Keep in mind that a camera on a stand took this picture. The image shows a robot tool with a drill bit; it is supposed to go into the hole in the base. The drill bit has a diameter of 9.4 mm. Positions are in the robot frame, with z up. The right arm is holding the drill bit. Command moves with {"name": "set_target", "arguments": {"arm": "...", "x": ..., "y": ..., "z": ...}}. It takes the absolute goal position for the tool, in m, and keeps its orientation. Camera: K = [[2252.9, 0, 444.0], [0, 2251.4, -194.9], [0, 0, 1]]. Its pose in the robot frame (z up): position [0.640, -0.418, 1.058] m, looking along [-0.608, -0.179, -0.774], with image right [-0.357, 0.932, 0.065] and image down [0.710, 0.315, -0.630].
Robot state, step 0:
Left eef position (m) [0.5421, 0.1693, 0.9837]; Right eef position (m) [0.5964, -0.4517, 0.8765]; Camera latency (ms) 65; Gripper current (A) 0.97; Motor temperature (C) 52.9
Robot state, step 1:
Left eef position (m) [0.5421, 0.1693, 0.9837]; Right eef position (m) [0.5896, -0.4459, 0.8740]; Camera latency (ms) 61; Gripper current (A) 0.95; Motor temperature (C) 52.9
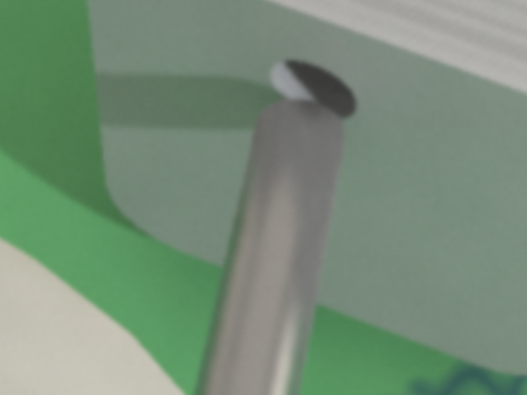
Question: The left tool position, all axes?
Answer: [0.5421, 0.1693, 0.9837]
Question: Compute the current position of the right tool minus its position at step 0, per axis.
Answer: [-0.0068, 0.0058, -0.0025]
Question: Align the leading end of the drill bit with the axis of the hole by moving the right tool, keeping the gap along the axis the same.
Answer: {"name": "set_target", "arguments": {"arm": "right", "x": 0.5896, "y": -0.4459, "z": 0.8767}}
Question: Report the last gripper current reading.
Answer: 0.95 A
